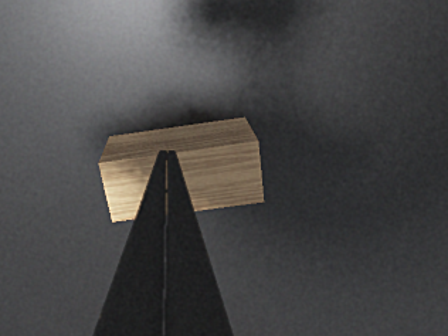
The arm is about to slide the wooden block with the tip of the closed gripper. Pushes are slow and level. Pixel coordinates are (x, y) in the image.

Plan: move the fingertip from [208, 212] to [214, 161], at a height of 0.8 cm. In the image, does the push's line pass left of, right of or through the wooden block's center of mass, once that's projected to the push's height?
Right of it

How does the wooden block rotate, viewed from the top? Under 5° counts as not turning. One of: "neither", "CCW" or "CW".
CCW
